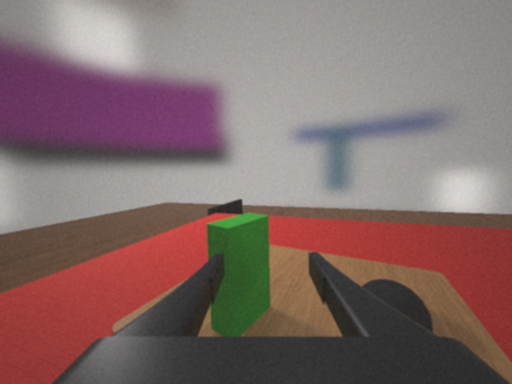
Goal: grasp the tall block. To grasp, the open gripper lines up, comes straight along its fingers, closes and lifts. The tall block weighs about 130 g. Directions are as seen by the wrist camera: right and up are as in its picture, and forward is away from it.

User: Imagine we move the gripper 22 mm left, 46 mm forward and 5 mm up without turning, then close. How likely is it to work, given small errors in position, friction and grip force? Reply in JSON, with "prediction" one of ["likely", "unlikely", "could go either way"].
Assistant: {"prediction": "could go either way"}

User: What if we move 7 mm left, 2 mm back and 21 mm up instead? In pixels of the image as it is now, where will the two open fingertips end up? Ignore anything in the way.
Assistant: (213, 233) and (298, 232)

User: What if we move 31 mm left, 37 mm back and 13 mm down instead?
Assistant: (152, 315) and (266, 315)
